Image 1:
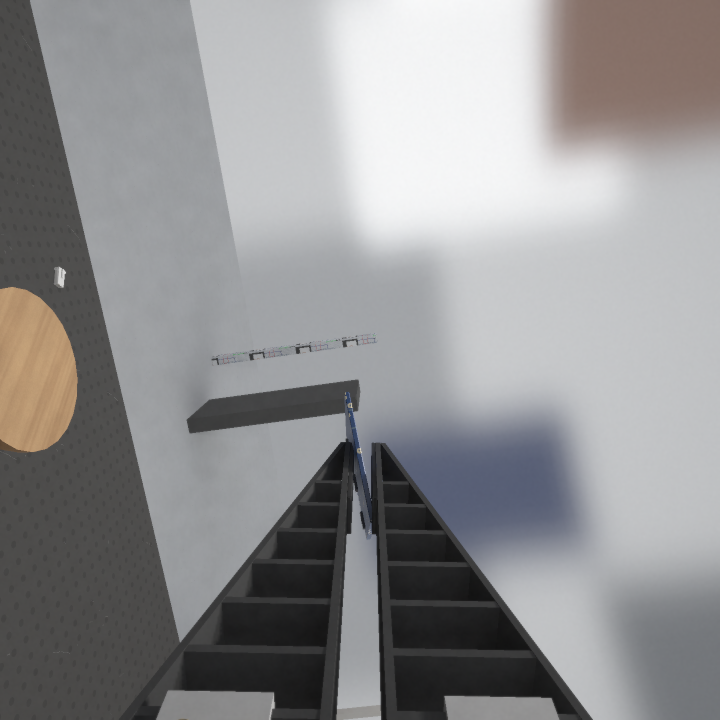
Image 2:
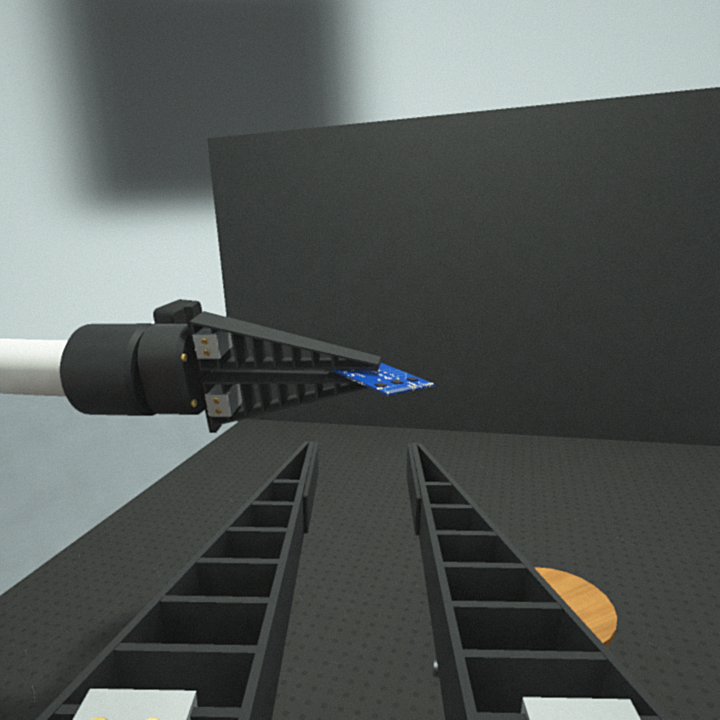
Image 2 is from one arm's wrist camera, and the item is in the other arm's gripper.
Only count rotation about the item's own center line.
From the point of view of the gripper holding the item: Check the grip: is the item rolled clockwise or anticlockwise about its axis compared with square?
Anticlockwise
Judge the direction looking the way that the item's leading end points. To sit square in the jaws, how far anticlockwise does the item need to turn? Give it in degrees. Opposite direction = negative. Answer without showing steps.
-12
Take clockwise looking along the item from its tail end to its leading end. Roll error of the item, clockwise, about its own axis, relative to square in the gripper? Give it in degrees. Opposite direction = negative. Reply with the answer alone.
-12
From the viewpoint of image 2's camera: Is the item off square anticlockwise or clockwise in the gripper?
Clockwise
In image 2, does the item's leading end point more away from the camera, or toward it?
Toward
